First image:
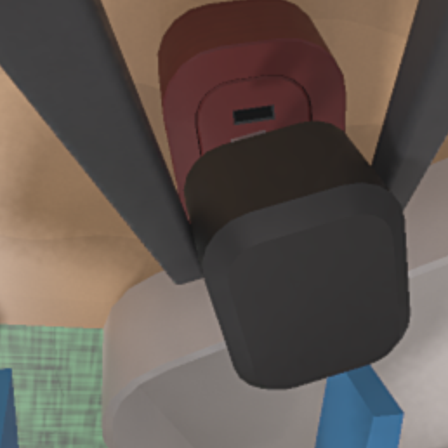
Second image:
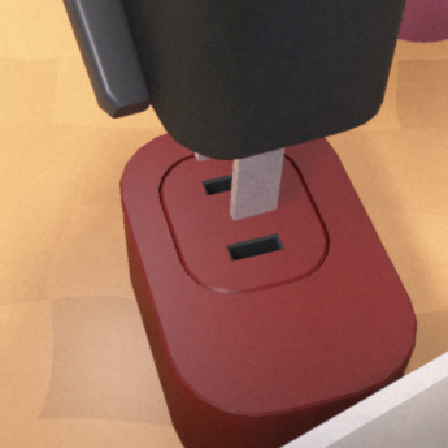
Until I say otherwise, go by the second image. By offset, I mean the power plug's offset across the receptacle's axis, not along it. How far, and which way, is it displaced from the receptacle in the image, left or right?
1.3 mm left

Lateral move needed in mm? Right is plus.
1.3 mm

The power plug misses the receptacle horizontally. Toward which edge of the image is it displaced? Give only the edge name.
left

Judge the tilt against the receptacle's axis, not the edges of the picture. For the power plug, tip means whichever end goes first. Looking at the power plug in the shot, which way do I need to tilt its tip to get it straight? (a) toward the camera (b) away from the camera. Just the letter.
b

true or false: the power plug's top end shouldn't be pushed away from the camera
true

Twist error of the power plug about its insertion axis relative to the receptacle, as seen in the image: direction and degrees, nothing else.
counterclockwise 6.2°

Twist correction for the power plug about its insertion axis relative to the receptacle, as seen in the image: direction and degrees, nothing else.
clockwise 6.2°

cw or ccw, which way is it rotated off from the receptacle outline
ccw

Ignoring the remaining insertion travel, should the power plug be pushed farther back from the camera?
Yes.
